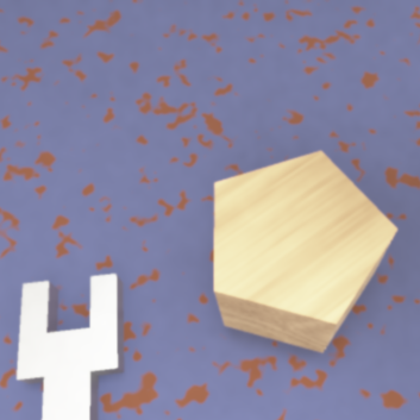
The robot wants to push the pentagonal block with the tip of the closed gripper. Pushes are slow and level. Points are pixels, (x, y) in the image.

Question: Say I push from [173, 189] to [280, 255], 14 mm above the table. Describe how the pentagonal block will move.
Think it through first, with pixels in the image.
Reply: In the image, it goes mostly right.
The center of mass is at [293, 256]. Projected to the push's height, it's at [293, 263].
The push's line passes through the center of mass.
Pushing right, through the center of mass, slides it with almost no turn.
Answer: It slides along with almost no turn.
